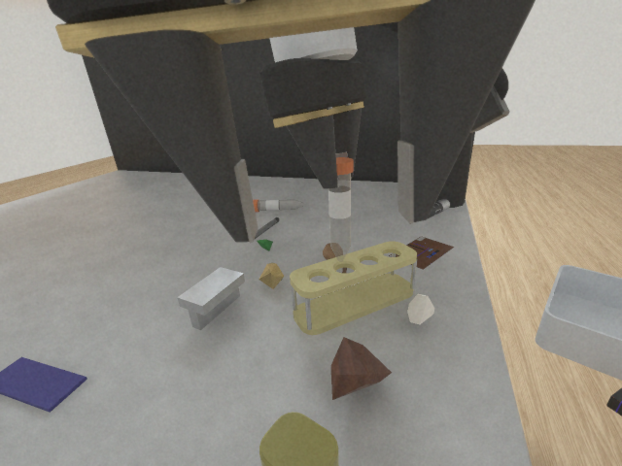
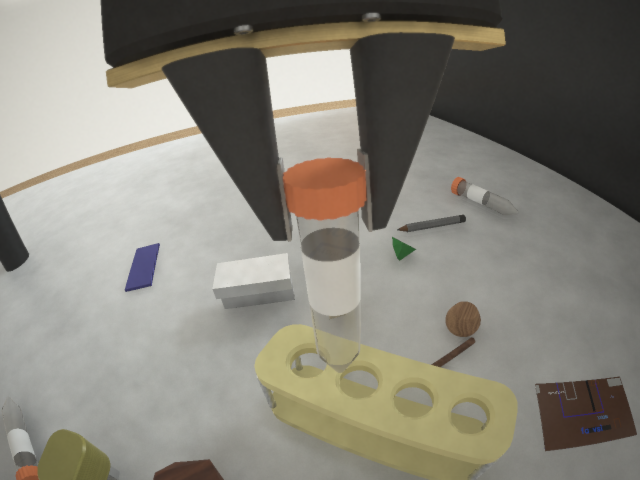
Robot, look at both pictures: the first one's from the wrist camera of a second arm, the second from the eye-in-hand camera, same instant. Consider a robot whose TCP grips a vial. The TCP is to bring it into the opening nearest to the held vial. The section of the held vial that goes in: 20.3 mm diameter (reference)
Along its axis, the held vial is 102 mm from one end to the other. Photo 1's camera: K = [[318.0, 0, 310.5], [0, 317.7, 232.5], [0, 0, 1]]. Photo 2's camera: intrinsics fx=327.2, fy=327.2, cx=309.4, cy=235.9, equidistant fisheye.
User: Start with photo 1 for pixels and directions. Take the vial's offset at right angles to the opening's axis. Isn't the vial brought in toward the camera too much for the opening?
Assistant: Yes
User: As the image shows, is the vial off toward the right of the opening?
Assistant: No
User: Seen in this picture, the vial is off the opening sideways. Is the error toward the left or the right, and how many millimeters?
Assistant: Toward the left, 4.4 mm
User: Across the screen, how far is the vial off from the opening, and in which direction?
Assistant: 4.4 mm to the left
